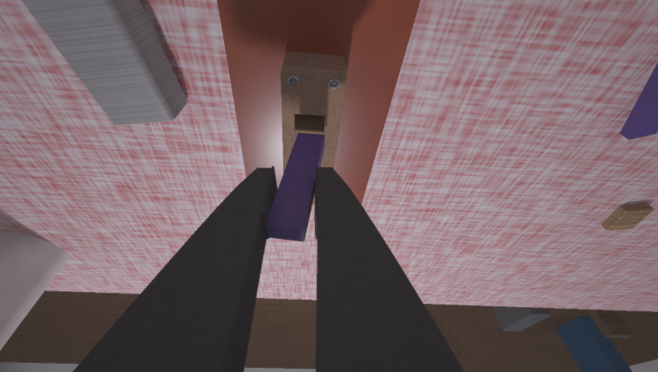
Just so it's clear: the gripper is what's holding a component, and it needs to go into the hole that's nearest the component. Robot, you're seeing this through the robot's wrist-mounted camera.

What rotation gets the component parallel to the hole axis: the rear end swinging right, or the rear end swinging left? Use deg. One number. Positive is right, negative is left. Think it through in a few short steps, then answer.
Leading end at (311, 139)
50 mm back along its center line: (288, 220)
If it were straight, that would be at (307, 222)
The difference has a component of 19.0 px left
At about 2.85 px/mm, that's 19.0 / 2.85 = 6.7 mm
Its rear end leans asin(6.7 / 50) = 8° that way, so its leading end points right
=> 8
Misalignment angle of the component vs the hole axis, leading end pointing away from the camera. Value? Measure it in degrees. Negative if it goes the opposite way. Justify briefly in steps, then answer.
If it were straight, the component would be seen about 35° from end-on
It's seen about 36° from end-on
Its rear end leans 36 - 35 = 1° away from the camera, so its leading end points toward the camera
=> -1
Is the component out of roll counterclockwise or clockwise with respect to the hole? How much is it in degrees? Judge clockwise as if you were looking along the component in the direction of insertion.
counterclockwise, 5°
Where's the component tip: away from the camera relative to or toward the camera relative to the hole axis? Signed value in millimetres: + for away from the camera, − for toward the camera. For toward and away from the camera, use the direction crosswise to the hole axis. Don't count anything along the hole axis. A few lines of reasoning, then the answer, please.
Leading end at (311, 139), hole at (309, 123)
Gap along the axis ≈ 7.2 mm
Pushed straight in, it lands at (311, 131)
Its miss has a component of 8.0 px away from the camera
Scale that way ≈ 1.72 px/mm
Offset = 8.0 / 1.72 = 4.7 mm
=> 4.7
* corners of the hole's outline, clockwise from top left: (294, 114), (325, 116), (324, 131), (294, 129)
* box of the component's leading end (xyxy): [298, 132, 324, 146]
